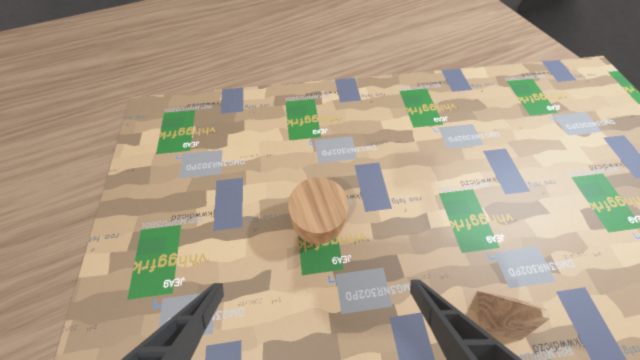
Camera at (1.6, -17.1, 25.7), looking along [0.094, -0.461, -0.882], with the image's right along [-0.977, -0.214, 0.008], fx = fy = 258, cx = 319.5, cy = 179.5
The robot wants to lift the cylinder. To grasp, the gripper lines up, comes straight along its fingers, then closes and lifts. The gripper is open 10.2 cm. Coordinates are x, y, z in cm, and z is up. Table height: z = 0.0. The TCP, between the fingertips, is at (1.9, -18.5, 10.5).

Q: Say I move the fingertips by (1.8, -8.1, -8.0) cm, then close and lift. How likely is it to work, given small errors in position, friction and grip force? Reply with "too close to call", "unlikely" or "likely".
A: likely

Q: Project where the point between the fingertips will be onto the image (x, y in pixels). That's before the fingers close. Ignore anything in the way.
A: (317, 203)

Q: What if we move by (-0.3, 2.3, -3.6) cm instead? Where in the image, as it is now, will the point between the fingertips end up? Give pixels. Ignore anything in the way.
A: (313, 332)

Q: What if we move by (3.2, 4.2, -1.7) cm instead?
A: (243, 357)

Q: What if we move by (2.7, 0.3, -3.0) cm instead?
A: (275, 286)
